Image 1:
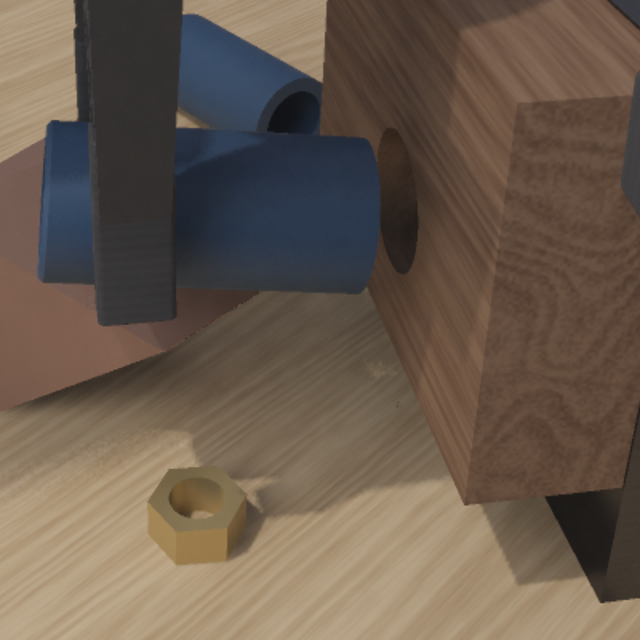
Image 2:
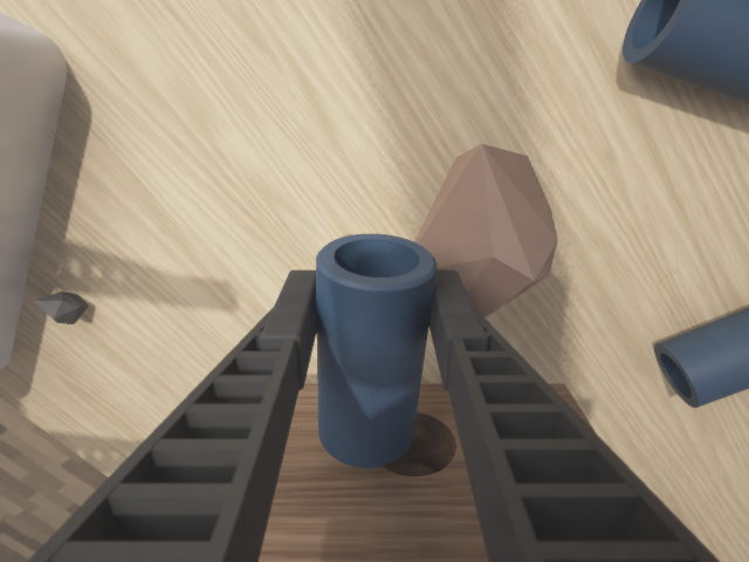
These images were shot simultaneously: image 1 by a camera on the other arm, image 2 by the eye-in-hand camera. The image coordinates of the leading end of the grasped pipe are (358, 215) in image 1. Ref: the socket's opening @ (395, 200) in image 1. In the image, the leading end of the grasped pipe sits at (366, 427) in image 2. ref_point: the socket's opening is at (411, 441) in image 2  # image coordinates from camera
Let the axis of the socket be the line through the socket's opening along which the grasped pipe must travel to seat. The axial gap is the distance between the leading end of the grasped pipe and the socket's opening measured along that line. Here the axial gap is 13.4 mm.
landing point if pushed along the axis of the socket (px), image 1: (420, 210)
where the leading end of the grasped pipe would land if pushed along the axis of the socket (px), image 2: (366, 456)

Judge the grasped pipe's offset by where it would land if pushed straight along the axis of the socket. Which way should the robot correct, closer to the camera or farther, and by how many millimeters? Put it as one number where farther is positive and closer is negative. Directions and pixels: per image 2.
+8 mm

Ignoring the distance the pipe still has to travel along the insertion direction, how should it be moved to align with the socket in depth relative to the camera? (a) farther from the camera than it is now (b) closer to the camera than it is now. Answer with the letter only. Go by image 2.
a
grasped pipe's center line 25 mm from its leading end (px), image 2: (369, 371)
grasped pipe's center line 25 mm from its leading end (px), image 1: (240, 210)
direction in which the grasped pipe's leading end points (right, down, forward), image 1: [0.99, 0.06, 0.15]
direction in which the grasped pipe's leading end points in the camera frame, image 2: [-0.05, 0.86, 0.50]
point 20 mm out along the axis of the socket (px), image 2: (413, 397)
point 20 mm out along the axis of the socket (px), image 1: (308, 207)

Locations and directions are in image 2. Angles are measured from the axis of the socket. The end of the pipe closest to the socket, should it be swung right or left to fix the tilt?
It should be swung right.

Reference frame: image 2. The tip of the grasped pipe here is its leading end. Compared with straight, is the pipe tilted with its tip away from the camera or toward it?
It's tilted with its tip away from the camera.

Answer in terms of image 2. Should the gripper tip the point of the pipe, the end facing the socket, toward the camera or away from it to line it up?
Toward the camera

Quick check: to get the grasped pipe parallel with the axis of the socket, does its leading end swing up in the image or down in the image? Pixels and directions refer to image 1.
up

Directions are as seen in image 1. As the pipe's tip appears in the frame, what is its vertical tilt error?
Tip tilted down
